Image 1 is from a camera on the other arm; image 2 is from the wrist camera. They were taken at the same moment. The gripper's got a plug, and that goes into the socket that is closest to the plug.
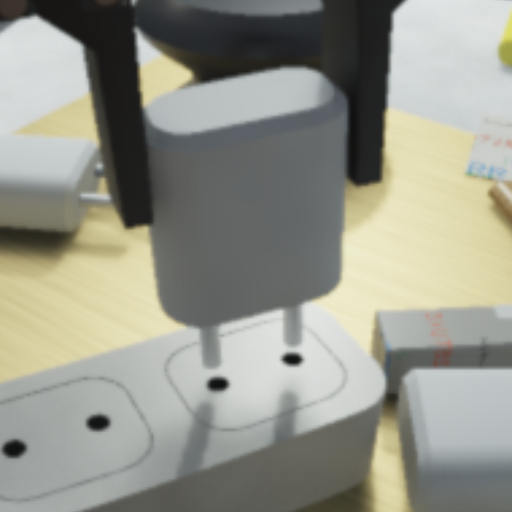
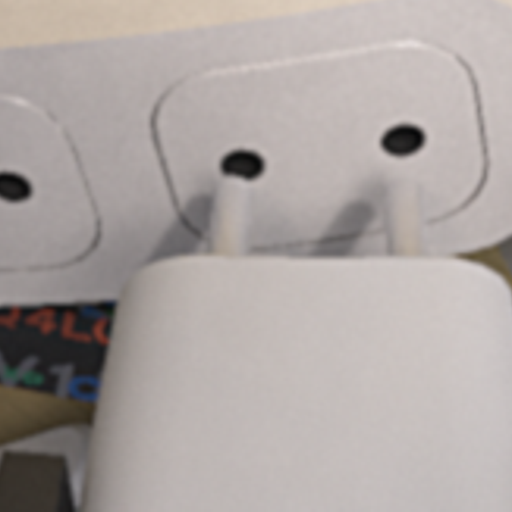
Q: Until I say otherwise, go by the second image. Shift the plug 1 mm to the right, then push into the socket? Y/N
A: No. Swing the plug's tail end 4.2° to the right and 2.8° toward the viewer, pivoting on its tip. Roll it 8.9° anticlockwise, as seen from its tail end. Then make that move, and push it straight in.

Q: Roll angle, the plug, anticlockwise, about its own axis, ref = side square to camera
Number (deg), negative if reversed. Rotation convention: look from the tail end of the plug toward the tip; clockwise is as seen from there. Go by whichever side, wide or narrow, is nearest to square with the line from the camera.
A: 1.2
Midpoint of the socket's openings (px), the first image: [255, 371]
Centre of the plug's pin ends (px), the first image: [253, 353]
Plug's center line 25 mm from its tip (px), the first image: [249, 266]
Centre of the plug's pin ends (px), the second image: [318, 188]
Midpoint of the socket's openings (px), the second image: [323, 154]
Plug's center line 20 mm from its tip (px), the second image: [316, 315]
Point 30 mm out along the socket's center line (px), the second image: [342, 333]
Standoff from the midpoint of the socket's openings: 6 mm
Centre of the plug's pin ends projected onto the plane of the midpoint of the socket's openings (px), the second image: [315, 156]
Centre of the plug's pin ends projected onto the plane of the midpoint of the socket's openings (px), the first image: [252, 373]
